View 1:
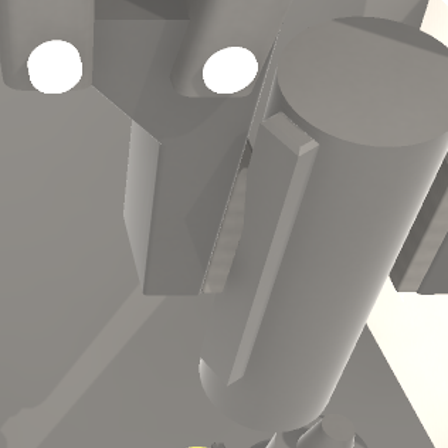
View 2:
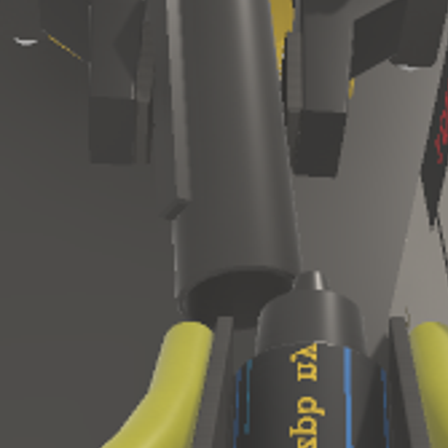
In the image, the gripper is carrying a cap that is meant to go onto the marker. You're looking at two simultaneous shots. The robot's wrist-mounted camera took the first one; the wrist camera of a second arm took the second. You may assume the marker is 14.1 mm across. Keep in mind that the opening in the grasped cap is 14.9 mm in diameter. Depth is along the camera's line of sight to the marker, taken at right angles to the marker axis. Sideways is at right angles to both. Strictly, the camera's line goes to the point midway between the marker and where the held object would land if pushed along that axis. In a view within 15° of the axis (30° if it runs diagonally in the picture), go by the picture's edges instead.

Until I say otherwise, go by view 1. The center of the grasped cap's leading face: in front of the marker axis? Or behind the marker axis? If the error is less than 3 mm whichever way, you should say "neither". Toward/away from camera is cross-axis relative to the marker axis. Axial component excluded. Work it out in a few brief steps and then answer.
View 1: leading end at [264, 376], marker at [338, 427]
View 2: leading end at [241, 300], marker at [311, 282]
Let g be the gap along the axis, d the offset away from view 1's camera, and s the offset to the right in view 1
s ≈ -10.8 mm
In view 1 it looks 1.3 mm out along the axis: 0.66 g + 0.75 d + 0.04 s = 1.3
In view 2 it looks -2.4 mm out along the axis: 0.78 g - 0.54 d + 0.3 s = -2.4
Solving: g = 1.7 mm, d = 0.8 mm
So: neither
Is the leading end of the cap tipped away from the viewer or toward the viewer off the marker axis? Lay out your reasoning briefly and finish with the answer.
If it were straight, the cap would be seen about 42° from end-on
It's seen about 32° from end-on
Its tail end leans 42 - 32 = 10° toward the viewer, so its leading end points away from the viewer
So: away
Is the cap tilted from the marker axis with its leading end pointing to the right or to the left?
right
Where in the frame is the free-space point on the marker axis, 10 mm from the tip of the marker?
[364, 379]
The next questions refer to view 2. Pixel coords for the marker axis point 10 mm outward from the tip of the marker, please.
[311, 221]
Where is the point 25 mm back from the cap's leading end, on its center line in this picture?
[228, 145]
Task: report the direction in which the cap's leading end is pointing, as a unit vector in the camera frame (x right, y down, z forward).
[0.11, 0.78, -0.62]
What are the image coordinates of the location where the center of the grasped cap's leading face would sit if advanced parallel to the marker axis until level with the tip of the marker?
[241, 311]
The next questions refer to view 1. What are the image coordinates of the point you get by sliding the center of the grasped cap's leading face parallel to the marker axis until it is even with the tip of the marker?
[260, 383]
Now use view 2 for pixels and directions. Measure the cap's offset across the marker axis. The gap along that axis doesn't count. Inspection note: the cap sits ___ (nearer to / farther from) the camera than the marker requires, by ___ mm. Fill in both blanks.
Farther from, 6.3 mm
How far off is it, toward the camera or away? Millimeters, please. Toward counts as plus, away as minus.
-6.3 mm
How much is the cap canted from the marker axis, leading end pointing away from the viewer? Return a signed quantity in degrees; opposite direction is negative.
8
